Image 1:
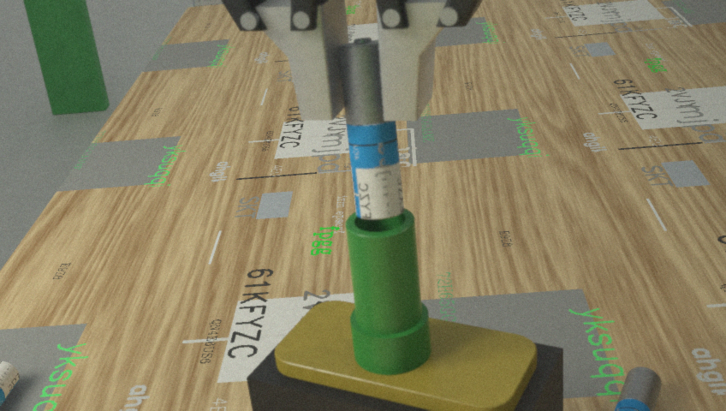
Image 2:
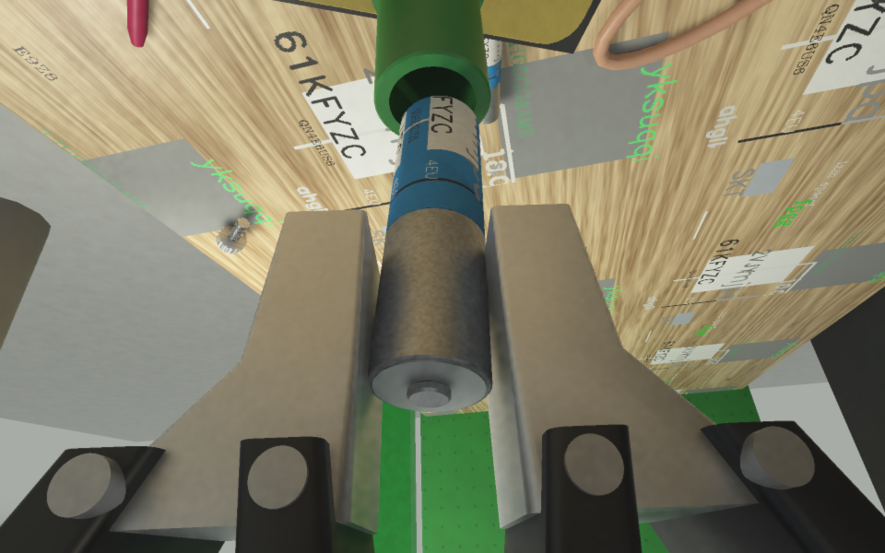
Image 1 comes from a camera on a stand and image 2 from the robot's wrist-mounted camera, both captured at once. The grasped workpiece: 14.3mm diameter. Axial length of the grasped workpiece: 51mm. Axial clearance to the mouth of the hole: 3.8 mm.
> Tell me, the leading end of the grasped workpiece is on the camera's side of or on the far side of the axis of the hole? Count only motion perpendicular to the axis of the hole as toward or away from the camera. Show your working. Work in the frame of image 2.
Image 2: tip at (439, 131), hole at (432, 103)
Image 1: tip at (380, 213), hole at (379, 219)
Let g be the gap along the axis, d the offset away from image 2's camera, and s the offset to the right in image 2
s ≈ 1.1 mm
In image 2 it looks 4.7 mm out along the axis: 0.67 g + 0.74 d - 0.01 s = 4.7
In image 1 it looks 2.0 mm out along the axis: 0.89 g - 0.45 d - 0.11 s = 2.0
Solving: g = 3.8 mm, d = 2.9 mm
=> far side
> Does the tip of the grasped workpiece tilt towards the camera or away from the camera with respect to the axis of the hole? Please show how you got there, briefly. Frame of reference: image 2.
If it were straight, the grasped workpiece would be seen about 45° from end-on
It's seen about 34° from end-on
Its tail end leans 45 - 34 = 11° towards the camera, so its tip points away from the camera
=> away
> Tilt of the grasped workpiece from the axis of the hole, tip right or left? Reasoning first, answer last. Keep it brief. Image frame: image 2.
Tip at (439, 131)
50 mm back along its center line: (429, 389)
If it were straight, that would be at (453, 414)
The difference has a component of 22.4 px left
At about 8.23 px/mm, that's 22.4 / 8.23 = 2.7 mm
Its tail end leans asin(2.7 / 50) = 3° that way, so its tip points right
=> right
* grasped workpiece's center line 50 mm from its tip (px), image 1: (362, 43)
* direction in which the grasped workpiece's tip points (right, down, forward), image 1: [0.10, 0.96, 0.26]
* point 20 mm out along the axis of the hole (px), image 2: (436, 193)
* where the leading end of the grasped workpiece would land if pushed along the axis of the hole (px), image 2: (439, 115)
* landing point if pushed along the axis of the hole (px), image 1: (381, 224)
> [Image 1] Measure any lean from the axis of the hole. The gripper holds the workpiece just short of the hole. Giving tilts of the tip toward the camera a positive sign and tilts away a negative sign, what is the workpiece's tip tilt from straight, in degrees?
+11°
